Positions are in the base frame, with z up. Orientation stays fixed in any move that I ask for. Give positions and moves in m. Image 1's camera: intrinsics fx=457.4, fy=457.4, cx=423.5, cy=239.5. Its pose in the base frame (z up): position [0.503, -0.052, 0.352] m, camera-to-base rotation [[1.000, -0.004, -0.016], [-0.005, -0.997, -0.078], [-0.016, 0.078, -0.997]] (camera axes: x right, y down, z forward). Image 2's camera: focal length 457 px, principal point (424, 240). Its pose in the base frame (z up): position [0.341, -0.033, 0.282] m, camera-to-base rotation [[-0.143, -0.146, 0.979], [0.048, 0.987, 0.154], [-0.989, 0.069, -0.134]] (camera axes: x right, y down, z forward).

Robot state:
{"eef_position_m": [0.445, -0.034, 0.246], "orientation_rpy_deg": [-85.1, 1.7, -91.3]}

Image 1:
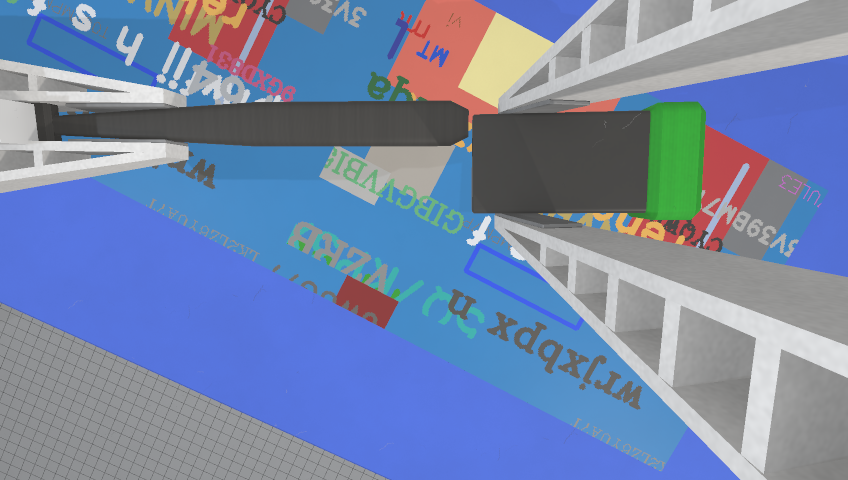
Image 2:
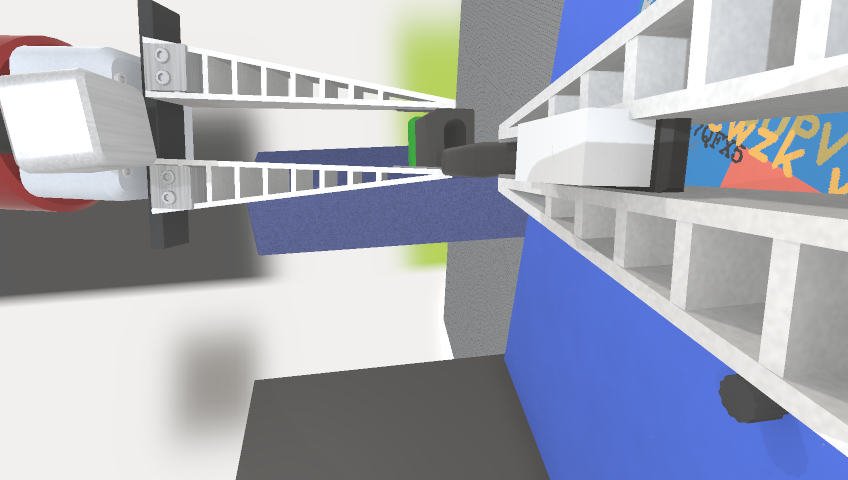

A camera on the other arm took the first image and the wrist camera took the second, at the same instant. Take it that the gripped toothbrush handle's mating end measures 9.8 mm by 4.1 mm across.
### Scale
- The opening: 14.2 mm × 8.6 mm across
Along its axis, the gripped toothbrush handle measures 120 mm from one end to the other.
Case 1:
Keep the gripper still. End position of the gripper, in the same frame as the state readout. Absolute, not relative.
[0.445, -0.034, 0.246]
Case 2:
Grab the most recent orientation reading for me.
[-85.1, 1.7, -91.3]
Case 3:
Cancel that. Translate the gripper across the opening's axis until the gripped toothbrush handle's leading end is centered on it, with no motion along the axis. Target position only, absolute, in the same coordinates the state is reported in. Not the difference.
[0.445, -0.043, 0.241]
